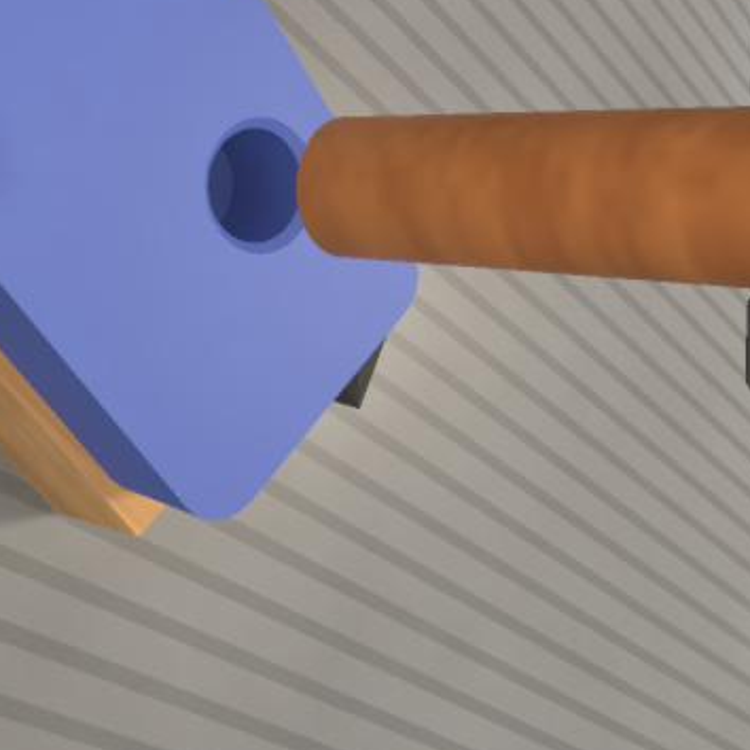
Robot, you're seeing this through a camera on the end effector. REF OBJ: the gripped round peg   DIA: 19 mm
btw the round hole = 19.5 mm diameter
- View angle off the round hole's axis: 36.4°
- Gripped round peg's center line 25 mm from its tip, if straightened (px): (481,189)
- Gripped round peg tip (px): (346,187)
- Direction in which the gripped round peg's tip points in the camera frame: [-0.77, -0.02, 0.64]

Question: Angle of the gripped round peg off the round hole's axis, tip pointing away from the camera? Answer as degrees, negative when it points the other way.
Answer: -7.0
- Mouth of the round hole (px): (262,185)
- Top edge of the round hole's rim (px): (263,127)
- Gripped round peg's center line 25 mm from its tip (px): (497,190)
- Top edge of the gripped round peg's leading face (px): (347,116)

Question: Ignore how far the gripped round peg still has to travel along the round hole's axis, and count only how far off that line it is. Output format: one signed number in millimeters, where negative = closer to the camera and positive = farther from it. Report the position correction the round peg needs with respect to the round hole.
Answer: 15.0

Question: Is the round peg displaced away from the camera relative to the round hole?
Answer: No
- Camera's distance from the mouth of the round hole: 20.0 cm
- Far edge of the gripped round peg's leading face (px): (391,187)
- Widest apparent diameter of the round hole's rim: 116 px
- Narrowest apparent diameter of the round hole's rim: 93 px
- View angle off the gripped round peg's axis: 47.4°
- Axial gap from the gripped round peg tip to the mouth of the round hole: 39.3 mm
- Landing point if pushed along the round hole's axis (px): (186,184)
